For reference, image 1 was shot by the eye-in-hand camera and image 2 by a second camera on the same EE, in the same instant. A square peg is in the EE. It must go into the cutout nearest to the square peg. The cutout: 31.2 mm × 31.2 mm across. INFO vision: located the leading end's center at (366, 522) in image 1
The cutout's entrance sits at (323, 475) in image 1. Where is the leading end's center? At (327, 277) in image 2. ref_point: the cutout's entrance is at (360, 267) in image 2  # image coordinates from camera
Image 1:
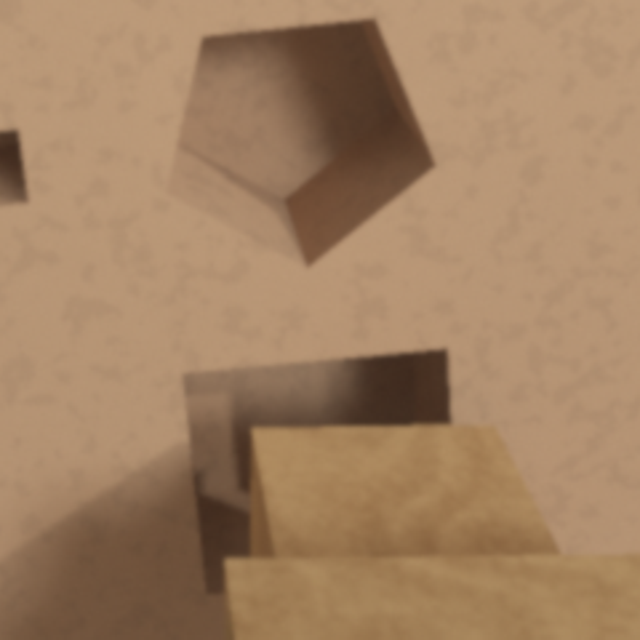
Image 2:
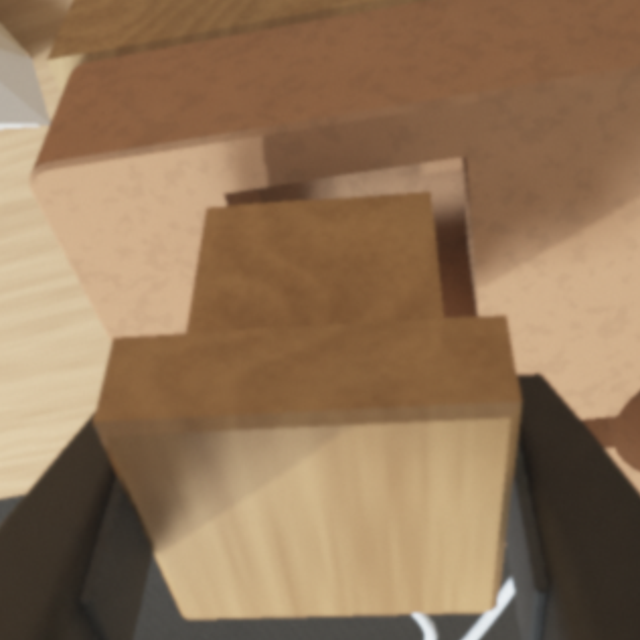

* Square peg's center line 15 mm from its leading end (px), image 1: (396, 621)
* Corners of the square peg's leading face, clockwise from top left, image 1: (261, 431), (480, 427), (468, 611), (259, 613)
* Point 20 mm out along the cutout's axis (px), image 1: (356, 599)
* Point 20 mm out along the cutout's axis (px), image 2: (362, 374)
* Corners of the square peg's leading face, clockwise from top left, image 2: (218, 208), (420, 194), (422, 337), (250, 346)
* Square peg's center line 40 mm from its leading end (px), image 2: (322, 534)
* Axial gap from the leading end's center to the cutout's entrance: 4.8 mm
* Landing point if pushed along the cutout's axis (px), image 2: (327, 253)
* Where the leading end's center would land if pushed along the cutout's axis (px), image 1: (358, 495)

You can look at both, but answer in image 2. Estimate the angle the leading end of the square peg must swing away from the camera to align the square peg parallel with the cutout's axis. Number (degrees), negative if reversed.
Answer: 0

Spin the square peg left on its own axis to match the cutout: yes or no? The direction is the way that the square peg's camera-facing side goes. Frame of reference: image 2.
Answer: Yes

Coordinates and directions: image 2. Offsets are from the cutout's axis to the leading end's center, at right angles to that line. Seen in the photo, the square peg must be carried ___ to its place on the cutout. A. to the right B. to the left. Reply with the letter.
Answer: A

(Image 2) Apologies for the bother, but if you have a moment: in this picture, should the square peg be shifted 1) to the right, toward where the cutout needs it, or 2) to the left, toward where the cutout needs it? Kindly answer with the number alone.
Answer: 1

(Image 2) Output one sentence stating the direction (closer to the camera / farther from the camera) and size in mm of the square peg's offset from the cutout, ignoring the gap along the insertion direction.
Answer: The square peg is 2.6 mm closer to the camera.

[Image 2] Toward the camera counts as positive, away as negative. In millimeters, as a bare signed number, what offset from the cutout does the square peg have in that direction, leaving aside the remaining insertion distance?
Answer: 2.6
